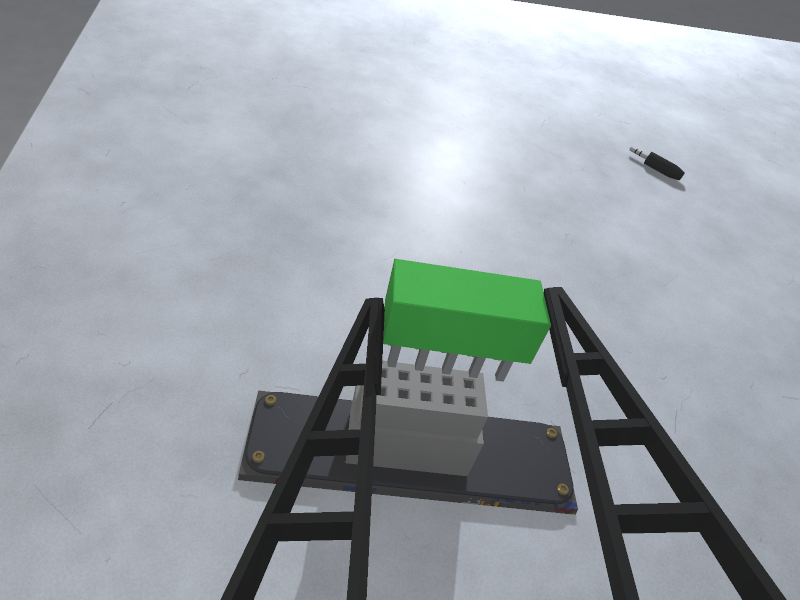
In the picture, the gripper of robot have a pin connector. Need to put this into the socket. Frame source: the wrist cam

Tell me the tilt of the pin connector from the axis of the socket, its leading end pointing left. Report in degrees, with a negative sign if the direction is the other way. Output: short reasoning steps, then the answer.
Leading end at (445, 360)
20 mm back along its center line: (462, 313)
If it were straight, that would be at (462, 313)
The difference has a component of 0.6 px right
At about 3.71 px/mm, that's 0.6 / 3.71 = 0.2 mm
Its back end leans asin(0.2 / 20) = 1° that way, so its leading end points left
So: 1
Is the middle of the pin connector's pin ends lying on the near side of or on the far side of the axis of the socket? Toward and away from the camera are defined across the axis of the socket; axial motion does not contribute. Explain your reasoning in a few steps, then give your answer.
Leading end at (445, 360), socket at (426, 387)
Gap along the axis ≈ 33.5 mm
Pushed straight in, it lands at (422, 424)
Its miss has a component of 36.0 px to the near side
Scale that way ≈ 2.33 px/mm
Offset = 36.0 / 2.33 = 15.5 mm
So: near side
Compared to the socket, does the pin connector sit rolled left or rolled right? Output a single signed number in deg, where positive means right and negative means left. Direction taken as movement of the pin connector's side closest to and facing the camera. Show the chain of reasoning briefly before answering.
Across its leading end, its midline runs from (387, 352) to (501, 367)
Matched to the socket, that would run from (387, 352) to (501, 367)
So it's rolled about 0°
So: 0
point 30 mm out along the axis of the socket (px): (445, 330)
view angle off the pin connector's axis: 43 degrees
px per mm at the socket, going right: 2.8
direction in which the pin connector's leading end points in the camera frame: [-0.18, 0.71, 0.69]
